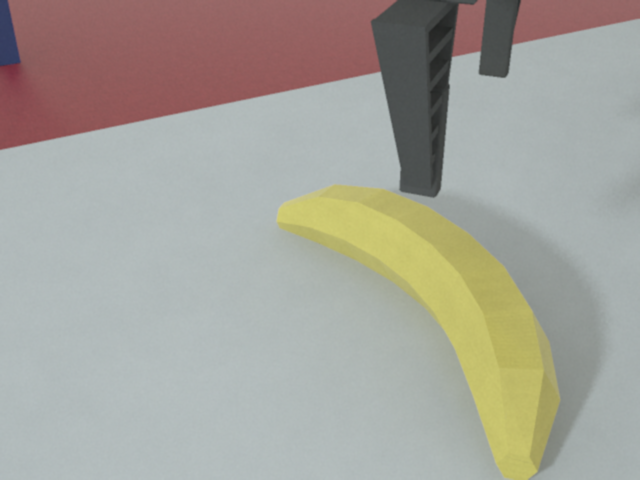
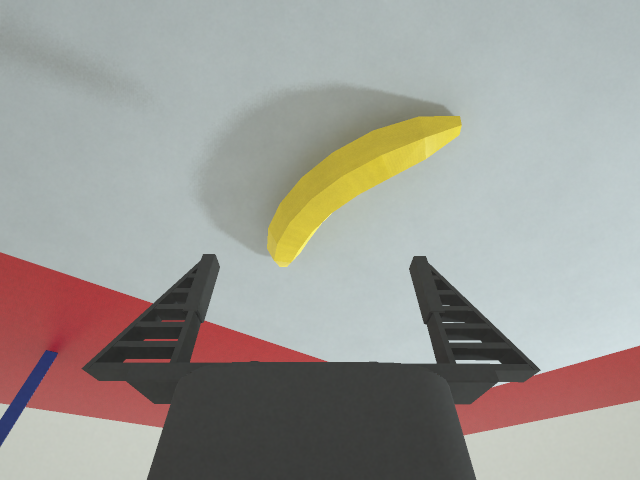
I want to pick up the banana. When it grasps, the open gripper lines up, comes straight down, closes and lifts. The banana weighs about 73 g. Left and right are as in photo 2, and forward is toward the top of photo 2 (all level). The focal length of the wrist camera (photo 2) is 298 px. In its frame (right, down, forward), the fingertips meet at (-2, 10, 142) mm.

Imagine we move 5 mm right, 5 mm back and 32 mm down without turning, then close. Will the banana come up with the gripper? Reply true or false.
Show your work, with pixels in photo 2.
Open fingertips: (243, 222) and (405, 224)
Their height above the table: 36 mm
Way in: clear.
Between the pads: nothing. They close 9 mm short of it.
Answer: false

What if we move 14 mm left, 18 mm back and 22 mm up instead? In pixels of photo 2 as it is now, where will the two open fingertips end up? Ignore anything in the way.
(185, 320) and (382, 321)

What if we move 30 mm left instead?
(154, 260) and (347, 262)
